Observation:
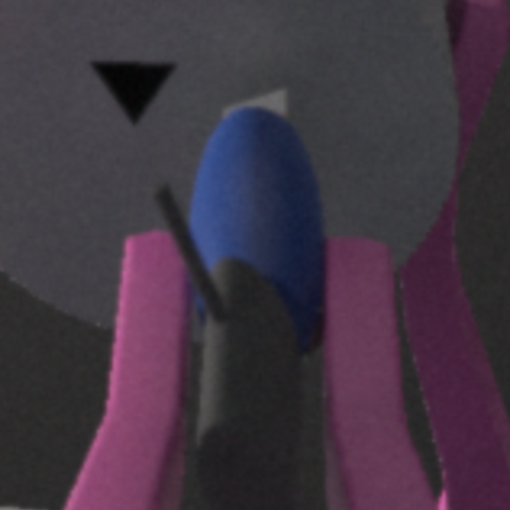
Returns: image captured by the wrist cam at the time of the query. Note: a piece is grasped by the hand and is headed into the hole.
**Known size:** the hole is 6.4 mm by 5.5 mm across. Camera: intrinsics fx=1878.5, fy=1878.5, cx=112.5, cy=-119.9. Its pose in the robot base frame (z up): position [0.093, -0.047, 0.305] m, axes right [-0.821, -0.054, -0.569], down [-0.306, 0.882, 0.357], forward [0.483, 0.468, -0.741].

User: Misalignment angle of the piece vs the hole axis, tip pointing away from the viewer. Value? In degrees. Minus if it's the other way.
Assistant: 6
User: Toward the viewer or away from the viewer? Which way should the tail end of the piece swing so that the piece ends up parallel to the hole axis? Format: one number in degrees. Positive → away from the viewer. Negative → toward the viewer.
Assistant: 6
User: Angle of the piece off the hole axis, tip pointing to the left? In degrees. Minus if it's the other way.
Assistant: -1
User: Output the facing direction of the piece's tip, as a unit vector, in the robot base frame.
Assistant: [0.49, 0.11, -0.87]
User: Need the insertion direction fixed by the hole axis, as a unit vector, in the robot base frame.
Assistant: [0.50, 0.00, -0.86]
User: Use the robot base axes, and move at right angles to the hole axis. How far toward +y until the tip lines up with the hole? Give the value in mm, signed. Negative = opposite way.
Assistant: 0
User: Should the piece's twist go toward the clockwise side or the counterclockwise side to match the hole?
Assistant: clockwise
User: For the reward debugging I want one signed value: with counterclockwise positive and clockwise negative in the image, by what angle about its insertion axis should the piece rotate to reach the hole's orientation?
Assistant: -22°
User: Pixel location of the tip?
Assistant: [261, 114]
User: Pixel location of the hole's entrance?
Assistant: [133, 84]
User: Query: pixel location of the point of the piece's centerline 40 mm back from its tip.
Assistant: [251, 448]
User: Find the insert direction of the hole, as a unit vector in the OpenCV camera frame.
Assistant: [0.08, -0.46, 0.88]
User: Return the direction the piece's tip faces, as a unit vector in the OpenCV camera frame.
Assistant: [0.09, -0.36, 0.93]
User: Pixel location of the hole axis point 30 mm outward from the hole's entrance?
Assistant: [101, 344]
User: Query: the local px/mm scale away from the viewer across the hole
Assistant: 10.6
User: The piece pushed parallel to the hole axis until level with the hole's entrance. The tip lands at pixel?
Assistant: [261, 92]
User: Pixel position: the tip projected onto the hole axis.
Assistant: [130, 105]
